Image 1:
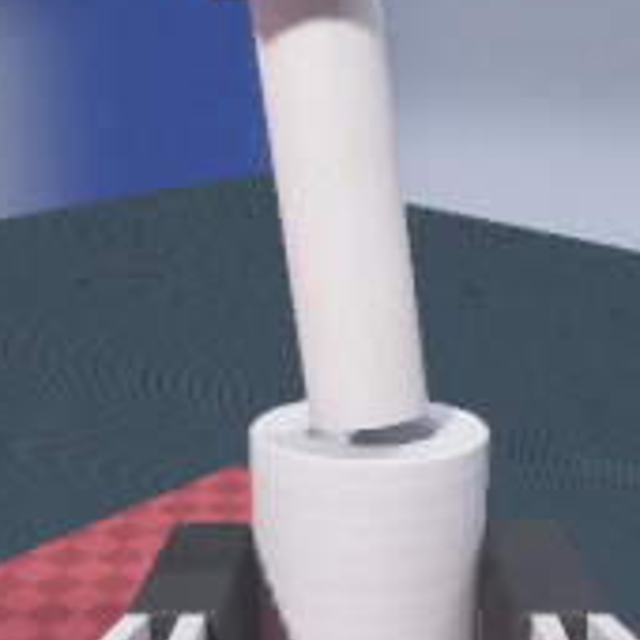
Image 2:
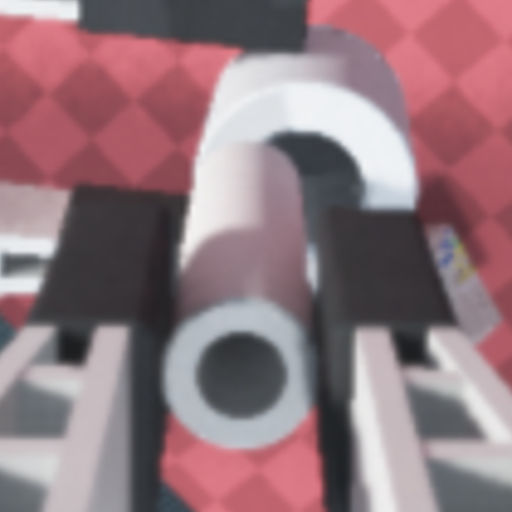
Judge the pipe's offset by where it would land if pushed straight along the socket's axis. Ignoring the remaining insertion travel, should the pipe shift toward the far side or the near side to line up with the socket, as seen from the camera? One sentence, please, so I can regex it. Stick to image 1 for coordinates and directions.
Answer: It should shift toward the far side.

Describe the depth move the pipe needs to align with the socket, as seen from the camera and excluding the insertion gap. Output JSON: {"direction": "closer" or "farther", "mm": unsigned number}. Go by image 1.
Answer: {"direction": "farther", "mm": 7}

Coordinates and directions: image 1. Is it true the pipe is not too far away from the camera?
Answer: Yes

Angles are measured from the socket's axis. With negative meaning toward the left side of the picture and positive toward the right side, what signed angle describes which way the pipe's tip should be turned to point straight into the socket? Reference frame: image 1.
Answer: -8°

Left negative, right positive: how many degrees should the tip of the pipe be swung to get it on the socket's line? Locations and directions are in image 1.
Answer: -8°

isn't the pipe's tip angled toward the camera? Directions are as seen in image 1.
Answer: yes
